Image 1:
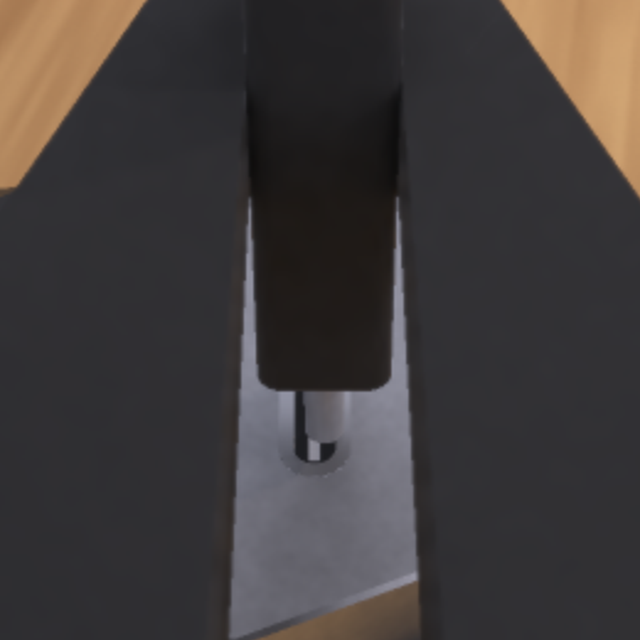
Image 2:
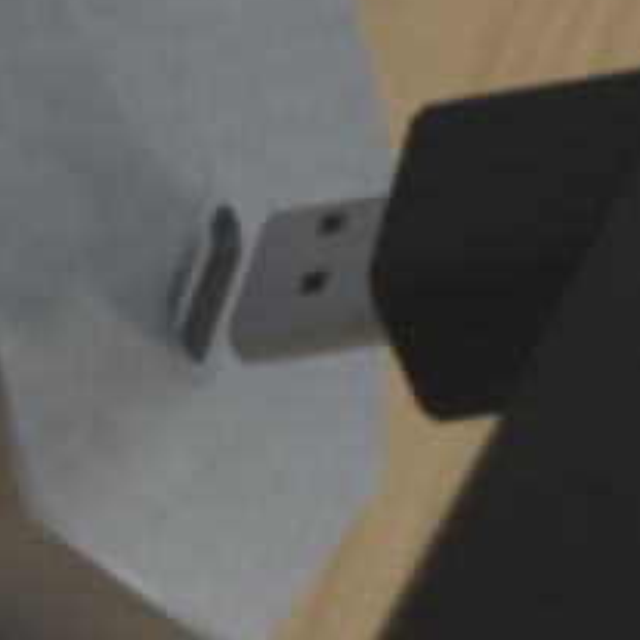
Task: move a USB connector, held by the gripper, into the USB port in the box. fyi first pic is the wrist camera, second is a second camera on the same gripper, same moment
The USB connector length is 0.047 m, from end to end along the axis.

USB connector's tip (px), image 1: [324, 395]
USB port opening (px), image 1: [314, 411]
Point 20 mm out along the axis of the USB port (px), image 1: [312, 187]
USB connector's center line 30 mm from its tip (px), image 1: [323, 29]
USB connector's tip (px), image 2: [255, 288]
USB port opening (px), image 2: [210, 281]
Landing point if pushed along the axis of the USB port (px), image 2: [215, 294]
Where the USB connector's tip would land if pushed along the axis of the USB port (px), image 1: [324, 412]
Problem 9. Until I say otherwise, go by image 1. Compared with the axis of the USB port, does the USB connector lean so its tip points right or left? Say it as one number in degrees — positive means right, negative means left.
0.0
